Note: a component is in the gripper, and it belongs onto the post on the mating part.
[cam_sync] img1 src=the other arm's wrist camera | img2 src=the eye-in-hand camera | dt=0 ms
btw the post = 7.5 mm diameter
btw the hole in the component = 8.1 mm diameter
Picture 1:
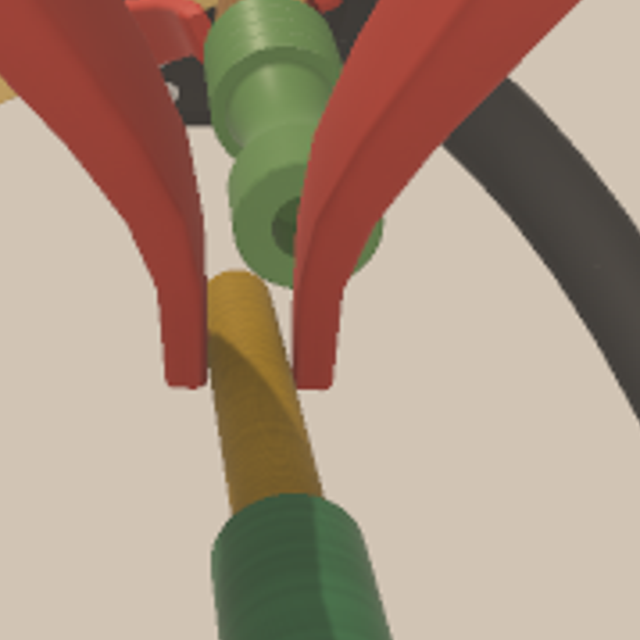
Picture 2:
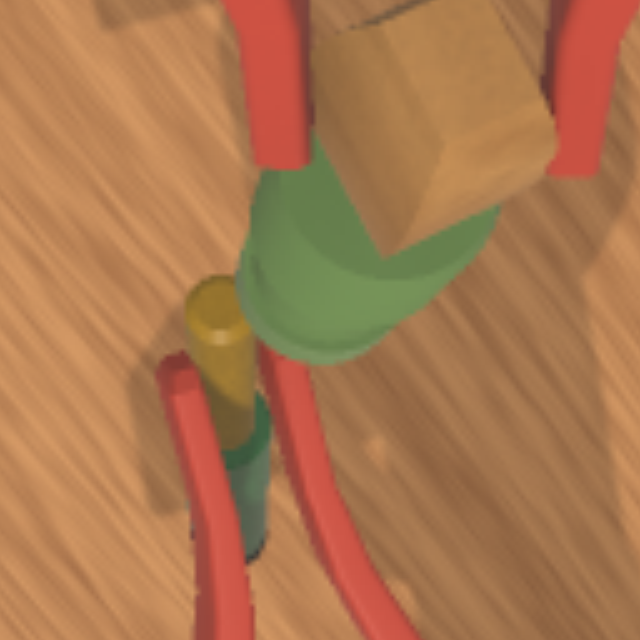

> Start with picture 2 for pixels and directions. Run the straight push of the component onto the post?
No. Tilt the component's tail end 4° left and 8° farther from the camera, pivoting on its leading end. Move the component 10 mm left. Then slide it straight on.
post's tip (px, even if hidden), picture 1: (234, 299)
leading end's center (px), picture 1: (308, 227)
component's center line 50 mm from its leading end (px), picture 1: (268, 51)
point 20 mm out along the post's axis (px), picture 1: (220, 232)
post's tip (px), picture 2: (220, 306)
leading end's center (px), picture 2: (319, 281)
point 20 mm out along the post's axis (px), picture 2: (218, 243)
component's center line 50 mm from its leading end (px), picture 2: (389, 173)
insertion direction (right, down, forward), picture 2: [0.01, 0.12, 0.99]
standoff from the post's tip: 10 mm
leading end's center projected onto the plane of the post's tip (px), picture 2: (316, 312)
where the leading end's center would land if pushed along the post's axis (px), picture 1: (321, 261)
